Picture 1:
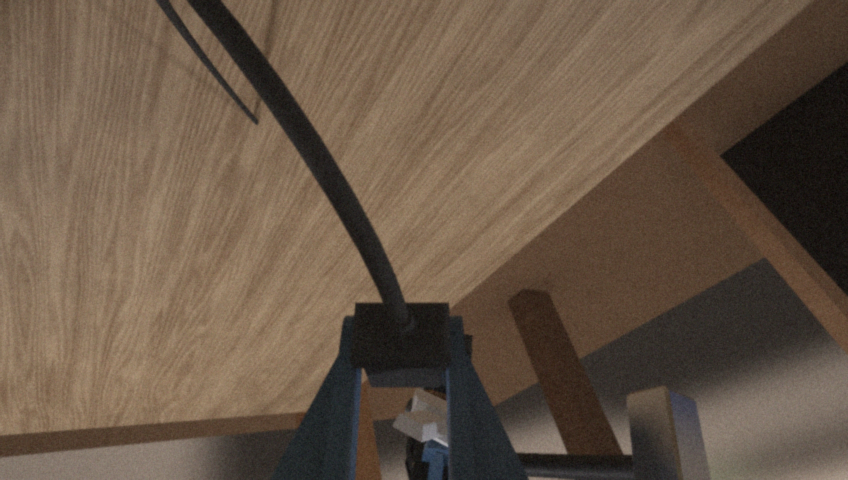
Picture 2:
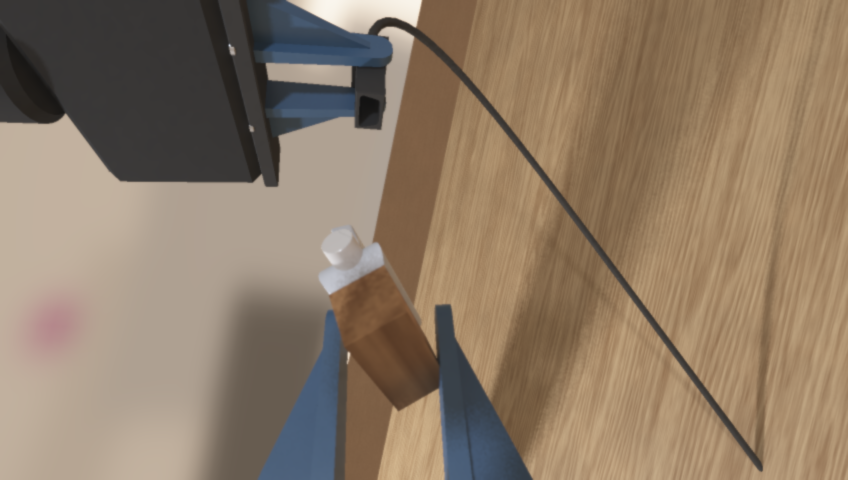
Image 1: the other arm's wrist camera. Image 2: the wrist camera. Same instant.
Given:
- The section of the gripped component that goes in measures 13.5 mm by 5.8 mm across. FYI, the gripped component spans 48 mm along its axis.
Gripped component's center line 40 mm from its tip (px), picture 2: (390, 337)
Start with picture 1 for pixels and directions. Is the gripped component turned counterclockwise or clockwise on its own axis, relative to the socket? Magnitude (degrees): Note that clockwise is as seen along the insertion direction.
Counterclockwise, 24°
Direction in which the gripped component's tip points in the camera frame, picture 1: [-0.45, -0.27, -0.85]
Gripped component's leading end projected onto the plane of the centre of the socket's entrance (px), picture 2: (352, 112)
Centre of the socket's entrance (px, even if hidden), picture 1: (406, 368)
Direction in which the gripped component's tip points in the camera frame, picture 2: [-0.36, -0.55, 0.75]
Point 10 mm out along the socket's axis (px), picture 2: (369, 133)
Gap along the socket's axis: 51.3 mm
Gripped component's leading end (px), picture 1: (408, 426)
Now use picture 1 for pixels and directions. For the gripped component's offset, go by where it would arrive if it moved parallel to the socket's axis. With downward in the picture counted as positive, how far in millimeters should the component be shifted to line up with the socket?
-6.0 mm
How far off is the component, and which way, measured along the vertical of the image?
6.0 mm toward the bottom
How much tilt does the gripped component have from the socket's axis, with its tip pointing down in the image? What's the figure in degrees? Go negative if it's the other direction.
13
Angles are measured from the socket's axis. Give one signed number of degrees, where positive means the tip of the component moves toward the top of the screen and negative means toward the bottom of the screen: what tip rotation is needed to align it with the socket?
13
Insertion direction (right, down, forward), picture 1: [0.00, -0.54, -0.84]
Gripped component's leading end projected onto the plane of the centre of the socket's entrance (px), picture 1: (403, 391)
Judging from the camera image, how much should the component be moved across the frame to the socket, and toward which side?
0.6 mm toward the right
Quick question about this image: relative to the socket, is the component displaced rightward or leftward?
It's displaced leftward.
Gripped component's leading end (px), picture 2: (349, 240)
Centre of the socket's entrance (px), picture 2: (369, 112)
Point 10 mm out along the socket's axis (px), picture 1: (407, 378)
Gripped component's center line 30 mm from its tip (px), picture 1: (443, 419)
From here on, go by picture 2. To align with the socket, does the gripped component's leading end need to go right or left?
Right
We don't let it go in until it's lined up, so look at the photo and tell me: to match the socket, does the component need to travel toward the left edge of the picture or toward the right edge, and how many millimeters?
Toward the right edge, 6.0 mm
